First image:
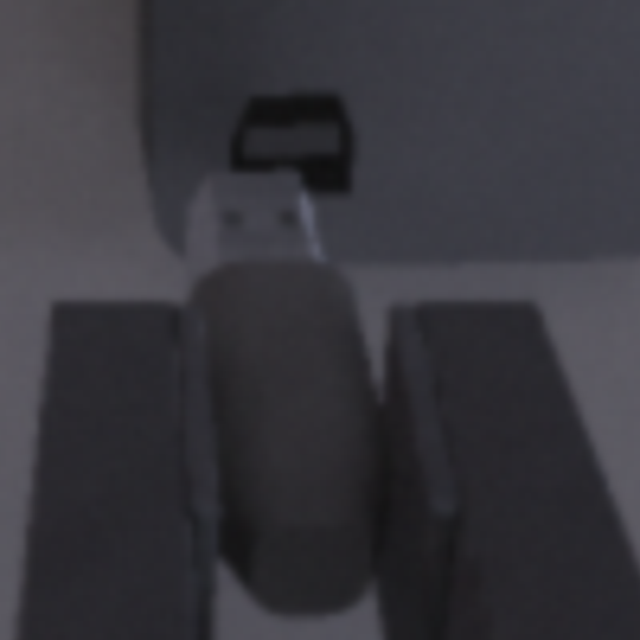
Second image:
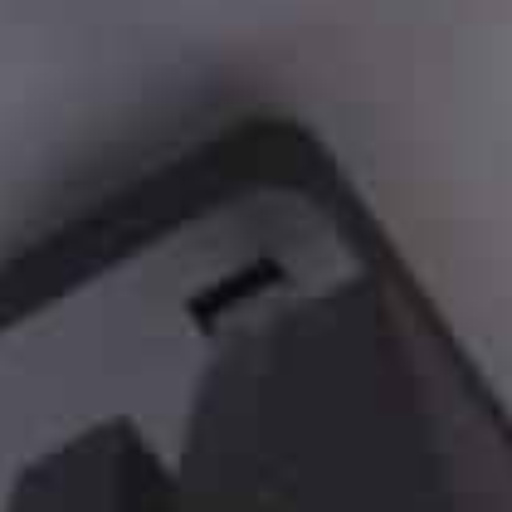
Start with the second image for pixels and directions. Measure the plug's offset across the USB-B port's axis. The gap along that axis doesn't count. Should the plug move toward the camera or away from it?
away
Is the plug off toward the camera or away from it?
toward
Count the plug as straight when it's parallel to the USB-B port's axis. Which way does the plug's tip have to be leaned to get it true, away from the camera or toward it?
Toward
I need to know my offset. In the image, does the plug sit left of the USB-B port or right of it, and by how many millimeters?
Right of it, 2.8 mm
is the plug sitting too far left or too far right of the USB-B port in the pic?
too far right
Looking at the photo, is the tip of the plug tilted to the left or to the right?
To the right.
